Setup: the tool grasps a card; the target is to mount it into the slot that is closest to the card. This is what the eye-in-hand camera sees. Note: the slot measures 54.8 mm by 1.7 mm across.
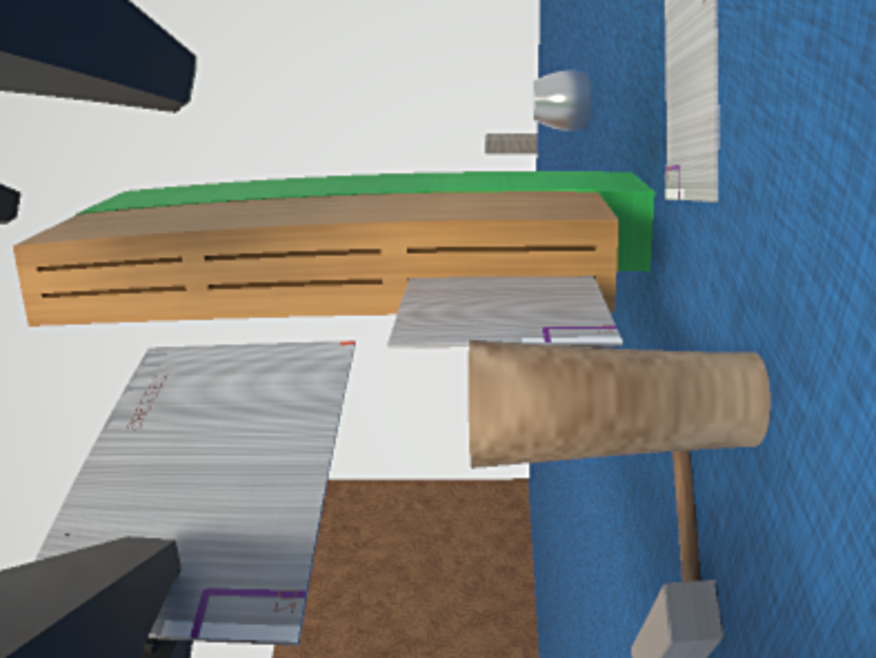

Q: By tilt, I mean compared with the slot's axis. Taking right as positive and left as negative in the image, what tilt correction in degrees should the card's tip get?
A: 2°

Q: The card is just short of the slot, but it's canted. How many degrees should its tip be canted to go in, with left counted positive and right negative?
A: -2°

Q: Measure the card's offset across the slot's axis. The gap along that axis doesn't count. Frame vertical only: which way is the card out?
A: Toward the bottom

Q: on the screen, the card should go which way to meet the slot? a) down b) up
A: b

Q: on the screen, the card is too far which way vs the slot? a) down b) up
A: a

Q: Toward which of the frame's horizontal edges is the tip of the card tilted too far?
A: Toward the top edge

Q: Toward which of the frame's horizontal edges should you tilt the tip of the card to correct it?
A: Toward the bottom edge

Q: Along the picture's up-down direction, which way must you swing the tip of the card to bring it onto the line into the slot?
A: Downward
